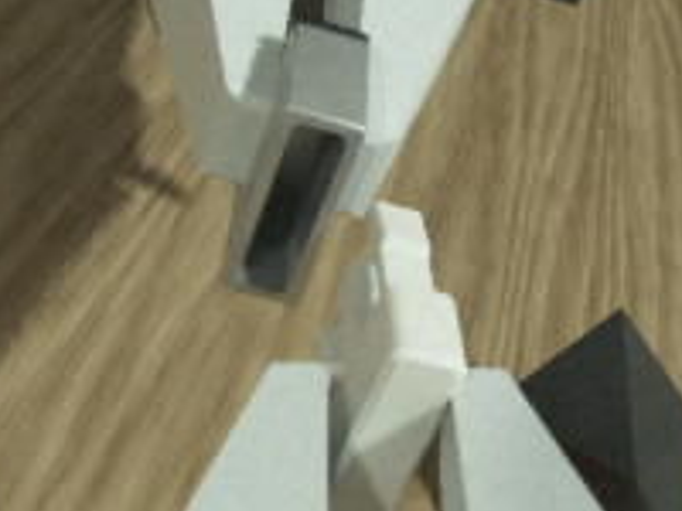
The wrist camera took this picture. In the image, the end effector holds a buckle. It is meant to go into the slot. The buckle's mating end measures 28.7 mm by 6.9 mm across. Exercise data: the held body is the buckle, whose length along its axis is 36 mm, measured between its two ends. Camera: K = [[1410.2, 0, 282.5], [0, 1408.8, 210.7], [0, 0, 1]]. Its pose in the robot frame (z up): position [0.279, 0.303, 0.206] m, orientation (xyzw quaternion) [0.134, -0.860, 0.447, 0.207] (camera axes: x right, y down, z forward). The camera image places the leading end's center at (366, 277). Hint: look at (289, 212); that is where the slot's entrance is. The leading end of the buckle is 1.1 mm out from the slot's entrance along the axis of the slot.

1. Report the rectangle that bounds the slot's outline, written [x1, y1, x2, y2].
[234, 121, 350, 296]

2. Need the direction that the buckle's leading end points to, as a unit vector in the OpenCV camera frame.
[-0.02, -0.57, 0.82]

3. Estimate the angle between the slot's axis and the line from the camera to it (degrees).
37 deg

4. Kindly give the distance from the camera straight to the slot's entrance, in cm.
19.7 cm

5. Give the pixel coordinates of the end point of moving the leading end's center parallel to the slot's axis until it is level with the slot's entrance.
(366, 272)

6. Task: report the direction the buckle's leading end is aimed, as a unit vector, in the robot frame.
[0.06, -1.00, -0.02]

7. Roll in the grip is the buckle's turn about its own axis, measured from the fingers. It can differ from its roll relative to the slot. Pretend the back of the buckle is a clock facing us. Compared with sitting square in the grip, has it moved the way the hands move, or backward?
It has moved the way the hands move, 17°.

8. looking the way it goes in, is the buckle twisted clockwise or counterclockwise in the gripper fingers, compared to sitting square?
clockwise

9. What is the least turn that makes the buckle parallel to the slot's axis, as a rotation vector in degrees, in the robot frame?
[-4, 0, -3]

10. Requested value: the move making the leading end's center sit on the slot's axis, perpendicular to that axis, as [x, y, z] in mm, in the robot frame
[14.6, 0.2, 3.7]

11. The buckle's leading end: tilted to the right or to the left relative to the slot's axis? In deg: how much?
left, 5 deg

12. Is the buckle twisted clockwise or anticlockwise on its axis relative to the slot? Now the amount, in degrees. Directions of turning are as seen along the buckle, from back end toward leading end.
clockwise, 1 deg

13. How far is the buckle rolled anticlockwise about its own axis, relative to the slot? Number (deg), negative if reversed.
-1

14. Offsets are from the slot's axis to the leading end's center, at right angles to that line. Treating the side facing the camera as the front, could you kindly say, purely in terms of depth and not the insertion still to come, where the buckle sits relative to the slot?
Behind it

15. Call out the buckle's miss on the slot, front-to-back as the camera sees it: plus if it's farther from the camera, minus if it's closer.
+9.8 mm

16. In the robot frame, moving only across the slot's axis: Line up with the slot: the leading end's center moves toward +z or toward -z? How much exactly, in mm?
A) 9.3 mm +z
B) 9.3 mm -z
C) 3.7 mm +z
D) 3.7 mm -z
C
